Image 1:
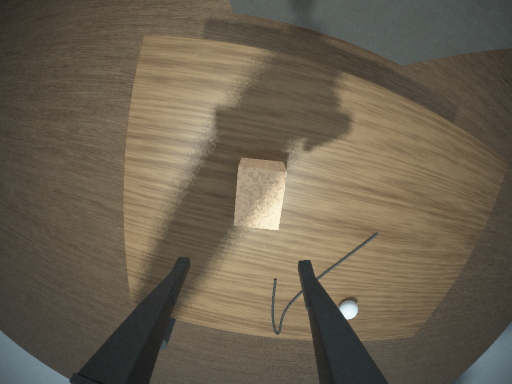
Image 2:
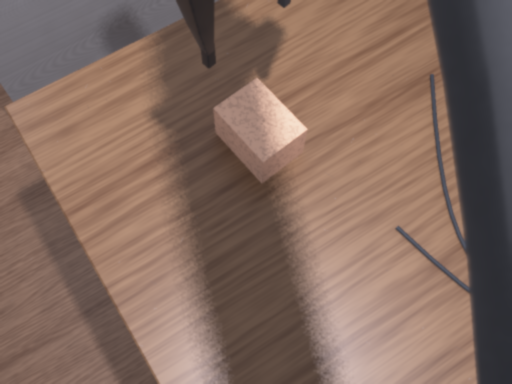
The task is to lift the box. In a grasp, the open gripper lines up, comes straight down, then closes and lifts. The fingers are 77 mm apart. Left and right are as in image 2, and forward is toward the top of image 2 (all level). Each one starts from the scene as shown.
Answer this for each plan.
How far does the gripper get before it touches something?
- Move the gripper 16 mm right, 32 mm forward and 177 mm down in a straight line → About 148 mm
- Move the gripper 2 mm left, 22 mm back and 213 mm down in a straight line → About 147 mm
